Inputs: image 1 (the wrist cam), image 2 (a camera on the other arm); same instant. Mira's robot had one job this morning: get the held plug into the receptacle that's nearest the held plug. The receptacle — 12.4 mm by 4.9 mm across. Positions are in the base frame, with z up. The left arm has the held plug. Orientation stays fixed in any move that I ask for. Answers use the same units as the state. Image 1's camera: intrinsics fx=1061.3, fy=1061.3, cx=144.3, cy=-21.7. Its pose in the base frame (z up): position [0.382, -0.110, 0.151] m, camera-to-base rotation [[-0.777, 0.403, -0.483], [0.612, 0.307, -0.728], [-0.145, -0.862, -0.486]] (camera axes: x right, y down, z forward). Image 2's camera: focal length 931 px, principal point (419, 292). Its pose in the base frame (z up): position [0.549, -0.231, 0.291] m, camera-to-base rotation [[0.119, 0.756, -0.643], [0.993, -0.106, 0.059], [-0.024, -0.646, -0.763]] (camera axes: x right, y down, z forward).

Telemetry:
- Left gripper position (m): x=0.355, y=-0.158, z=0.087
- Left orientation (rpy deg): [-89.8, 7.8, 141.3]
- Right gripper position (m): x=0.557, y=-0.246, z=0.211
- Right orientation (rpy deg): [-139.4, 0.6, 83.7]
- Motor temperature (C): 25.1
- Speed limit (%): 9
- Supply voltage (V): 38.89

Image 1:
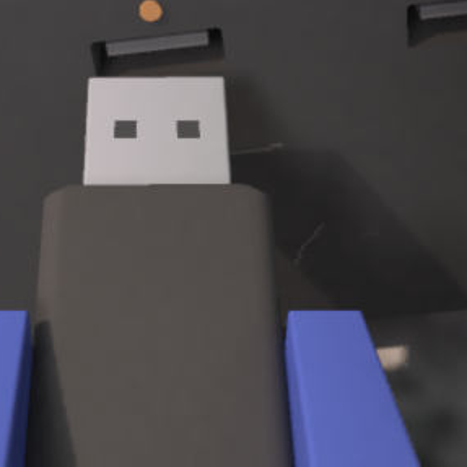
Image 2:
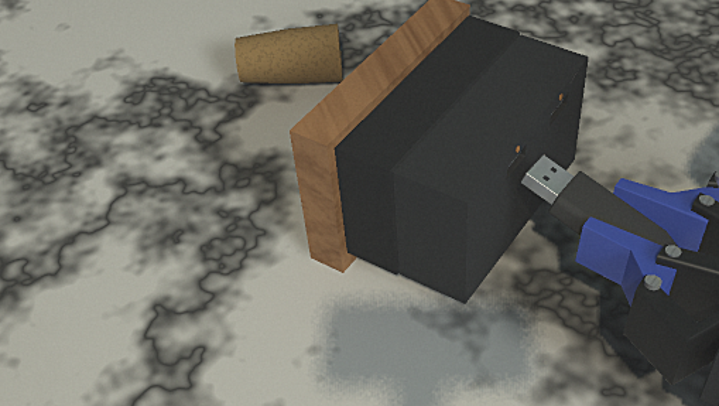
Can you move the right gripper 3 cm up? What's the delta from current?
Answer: x=0.000, y=0.000, z=0.030
